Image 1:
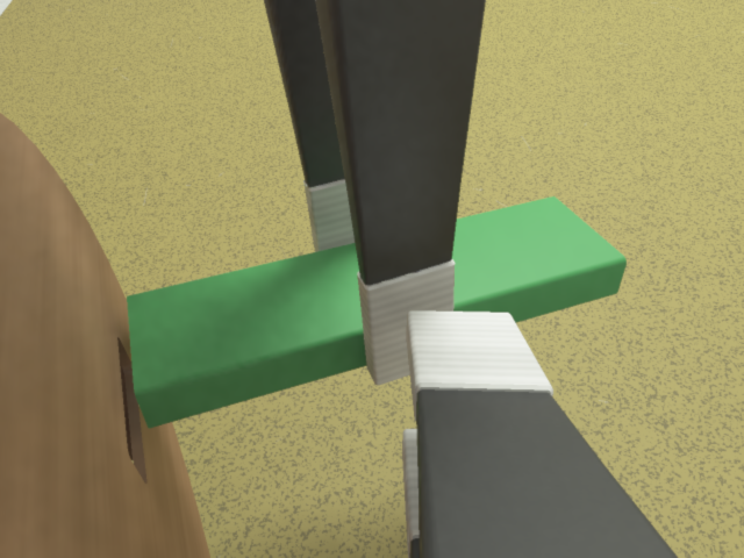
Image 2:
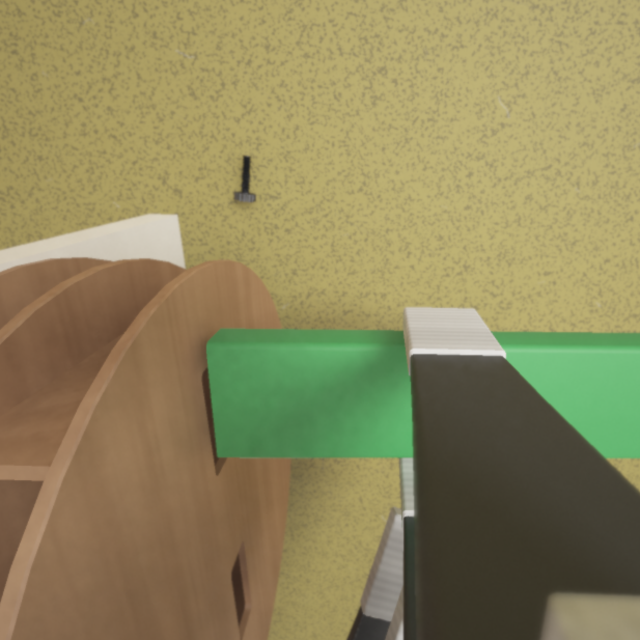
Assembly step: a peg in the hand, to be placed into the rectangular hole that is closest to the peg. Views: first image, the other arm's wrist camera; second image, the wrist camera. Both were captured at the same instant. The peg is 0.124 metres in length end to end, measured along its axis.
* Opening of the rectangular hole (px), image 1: [131, 406]
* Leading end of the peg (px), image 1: [137, 358]
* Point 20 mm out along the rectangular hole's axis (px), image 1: [218, 378]
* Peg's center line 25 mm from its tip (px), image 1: [241, 331]
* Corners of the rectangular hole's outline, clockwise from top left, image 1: [117, 333], [134, 368], [147, 487], [128, 455]
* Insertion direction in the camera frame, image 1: [-0.94, 0.27, -0.22]
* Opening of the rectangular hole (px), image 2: [217, 415]
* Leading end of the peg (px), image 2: [220, 392]
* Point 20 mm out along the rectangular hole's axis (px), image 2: [285, 417]
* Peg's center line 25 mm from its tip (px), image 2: [310, 393]
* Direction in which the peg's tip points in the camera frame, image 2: [-1.00, -0.01, -0.03]
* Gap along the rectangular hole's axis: 3.3 mm
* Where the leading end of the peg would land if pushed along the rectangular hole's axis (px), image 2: [208, 392]
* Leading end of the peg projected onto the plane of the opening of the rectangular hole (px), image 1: [122, 362]

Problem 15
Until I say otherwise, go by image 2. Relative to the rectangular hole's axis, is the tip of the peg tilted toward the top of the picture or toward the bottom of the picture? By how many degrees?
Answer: Down, 1°

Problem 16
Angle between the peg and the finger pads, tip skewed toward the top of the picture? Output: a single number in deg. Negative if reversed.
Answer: 0

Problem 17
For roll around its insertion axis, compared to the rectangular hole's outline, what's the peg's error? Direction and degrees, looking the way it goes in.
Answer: Clockwise 3°

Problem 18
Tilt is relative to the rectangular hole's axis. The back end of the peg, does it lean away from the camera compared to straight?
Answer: Yes

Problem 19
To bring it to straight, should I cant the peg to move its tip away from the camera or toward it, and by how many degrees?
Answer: Tip away from the camera, 3°

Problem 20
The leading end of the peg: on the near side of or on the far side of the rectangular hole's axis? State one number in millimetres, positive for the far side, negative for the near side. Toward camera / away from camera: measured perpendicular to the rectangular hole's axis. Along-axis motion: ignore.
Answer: -8.9

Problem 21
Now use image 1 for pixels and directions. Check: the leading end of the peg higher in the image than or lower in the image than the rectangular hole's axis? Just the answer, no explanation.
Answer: Higher

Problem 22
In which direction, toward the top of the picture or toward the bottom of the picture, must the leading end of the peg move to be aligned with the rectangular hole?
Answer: Down
